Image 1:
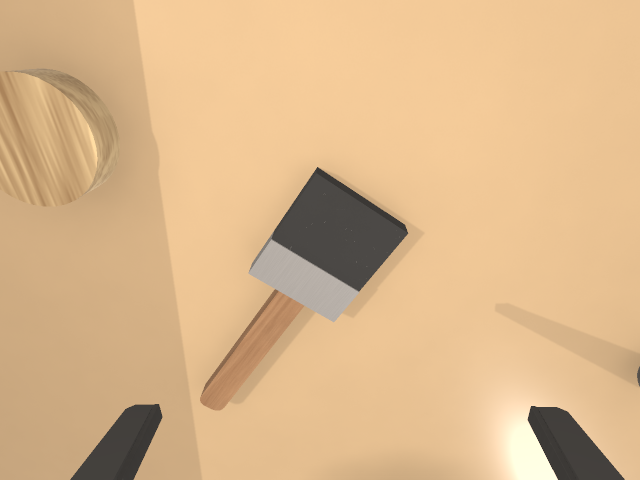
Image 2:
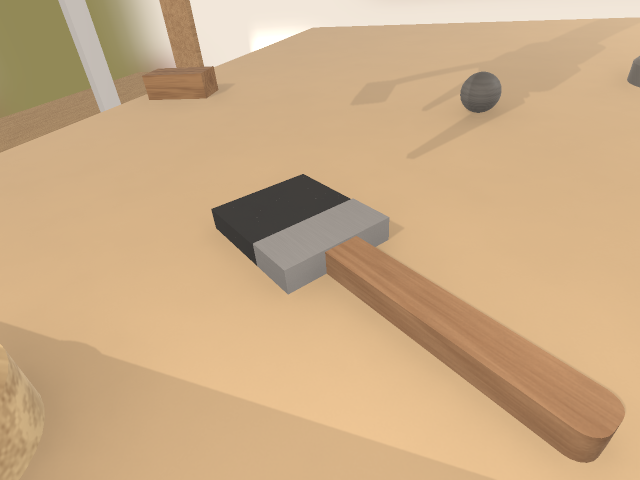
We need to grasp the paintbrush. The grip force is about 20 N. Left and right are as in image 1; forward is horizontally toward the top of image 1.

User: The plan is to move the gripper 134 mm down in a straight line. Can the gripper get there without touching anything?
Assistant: Yes
